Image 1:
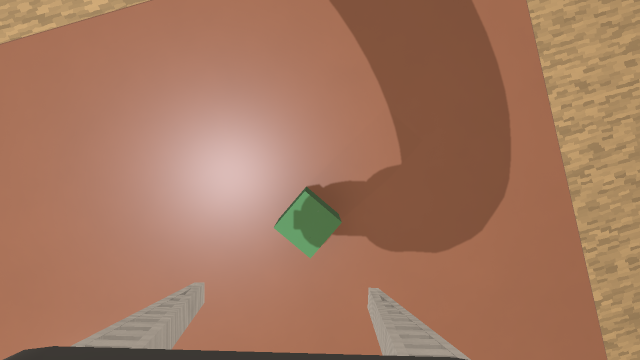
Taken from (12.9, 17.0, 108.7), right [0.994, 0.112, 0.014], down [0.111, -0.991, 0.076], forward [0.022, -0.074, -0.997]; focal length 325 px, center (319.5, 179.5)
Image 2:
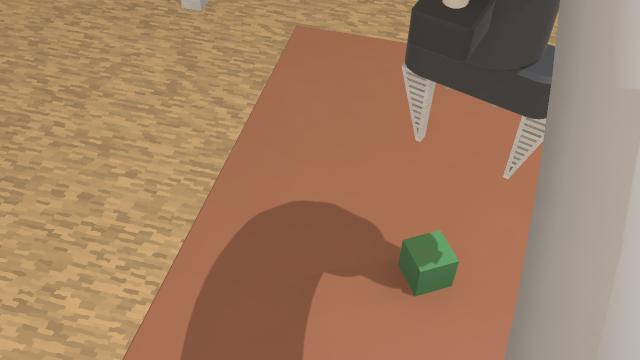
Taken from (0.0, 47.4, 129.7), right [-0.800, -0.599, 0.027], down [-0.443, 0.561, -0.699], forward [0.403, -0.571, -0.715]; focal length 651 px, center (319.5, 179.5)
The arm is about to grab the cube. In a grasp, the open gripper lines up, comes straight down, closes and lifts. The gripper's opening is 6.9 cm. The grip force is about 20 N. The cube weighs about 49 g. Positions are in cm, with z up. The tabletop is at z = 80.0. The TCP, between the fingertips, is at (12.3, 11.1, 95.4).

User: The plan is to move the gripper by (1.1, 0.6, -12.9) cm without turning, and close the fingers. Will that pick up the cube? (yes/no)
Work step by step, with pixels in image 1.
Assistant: Open fingertips: (272, 220) and (356, 223)
Their height above the table: 2.5 cm
Way in: clear.
The fingers overlap it by 1.3 cm from their tips.
Width at the pads: 5.2 cm
Once gripped, the pads press on it head-on.
Weight: about 49 g
Center of mass: (308, 220), 0.1 cm horizontally from the middle of where it's gripped
The pads can hold that.
Answer: yes

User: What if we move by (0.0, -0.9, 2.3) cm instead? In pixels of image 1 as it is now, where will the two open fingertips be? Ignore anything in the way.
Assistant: (179, 345) and (375, 351)

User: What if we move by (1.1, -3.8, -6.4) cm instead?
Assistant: (251, 310) and (361, 313)

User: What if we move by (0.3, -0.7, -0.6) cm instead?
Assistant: (215, 302) and (371, 307)

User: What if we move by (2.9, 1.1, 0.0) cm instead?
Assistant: (276, 275) and (439, 280)

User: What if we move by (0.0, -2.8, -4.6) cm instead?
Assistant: (227, 305) and (349, 309)

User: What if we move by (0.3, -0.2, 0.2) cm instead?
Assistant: (209, 299) and (375, 305)
